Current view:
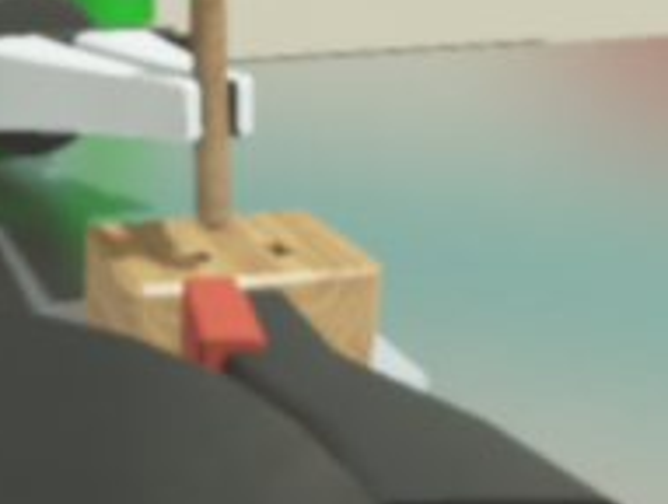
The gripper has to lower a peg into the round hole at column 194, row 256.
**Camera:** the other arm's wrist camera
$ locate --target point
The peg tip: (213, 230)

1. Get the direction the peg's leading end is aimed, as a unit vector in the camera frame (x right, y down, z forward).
[0.05, 0.98, 0.20]
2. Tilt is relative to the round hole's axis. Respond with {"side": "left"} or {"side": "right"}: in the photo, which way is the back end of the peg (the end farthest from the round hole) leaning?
{"side": "left"}
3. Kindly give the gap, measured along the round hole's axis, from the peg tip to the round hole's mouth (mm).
10 mm
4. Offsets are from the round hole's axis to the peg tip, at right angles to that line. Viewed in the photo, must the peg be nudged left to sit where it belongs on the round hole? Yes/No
Yes
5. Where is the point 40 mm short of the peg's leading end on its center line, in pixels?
(208, 34)
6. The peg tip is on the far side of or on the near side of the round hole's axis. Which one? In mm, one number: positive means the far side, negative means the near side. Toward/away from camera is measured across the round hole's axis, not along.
-10
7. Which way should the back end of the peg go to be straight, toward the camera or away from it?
Toward the camera, by 6°.
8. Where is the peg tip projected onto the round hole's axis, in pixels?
(196, 213)
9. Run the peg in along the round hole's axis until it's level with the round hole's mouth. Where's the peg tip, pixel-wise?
(211, 274)
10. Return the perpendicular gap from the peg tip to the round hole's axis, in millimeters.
11 mm
